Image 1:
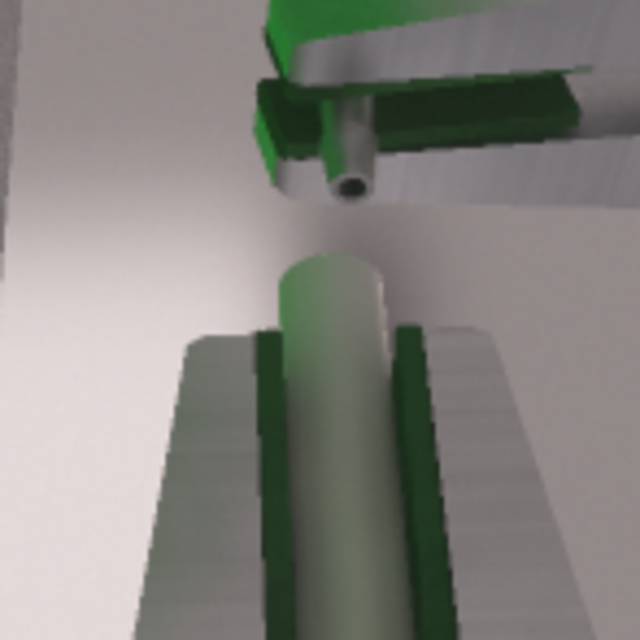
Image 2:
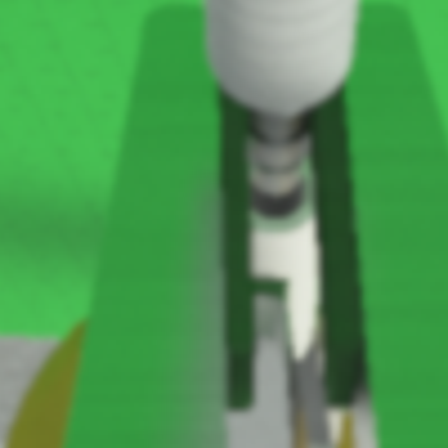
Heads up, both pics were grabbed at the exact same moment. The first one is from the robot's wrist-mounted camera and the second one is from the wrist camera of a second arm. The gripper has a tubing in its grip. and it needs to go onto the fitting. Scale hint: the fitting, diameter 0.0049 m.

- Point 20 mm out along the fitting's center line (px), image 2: [272, 255]
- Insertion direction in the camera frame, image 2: [-0.04, -0.42, -0.90]
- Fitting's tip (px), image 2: [275, 170]
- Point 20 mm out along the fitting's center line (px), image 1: [368, 380]
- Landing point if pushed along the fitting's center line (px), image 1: [323, 188]
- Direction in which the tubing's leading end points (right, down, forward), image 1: [-0.03, -0.78, 0.62]
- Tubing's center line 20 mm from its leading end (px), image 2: [273, 267]
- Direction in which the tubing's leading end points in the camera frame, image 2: [-0.04, -0.42, -0.90]
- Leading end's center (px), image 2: [275, 189]
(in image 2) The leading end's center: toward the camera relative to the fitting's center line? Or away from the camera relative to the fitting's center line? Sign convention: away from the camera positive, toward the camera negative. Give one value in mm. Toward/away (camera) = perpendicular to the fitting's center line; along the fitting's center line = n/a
2
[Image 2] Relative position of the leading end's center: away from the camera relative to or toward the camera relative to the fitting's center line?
Away
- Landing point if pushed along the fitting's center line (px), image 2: [277, 141]
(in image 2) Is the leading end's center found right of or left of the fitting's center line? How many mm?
0 mm
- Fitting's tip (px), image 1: [352, 188]
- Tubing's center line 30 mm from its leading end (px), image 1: [353, 617]
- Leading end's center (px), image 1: [329, 285]
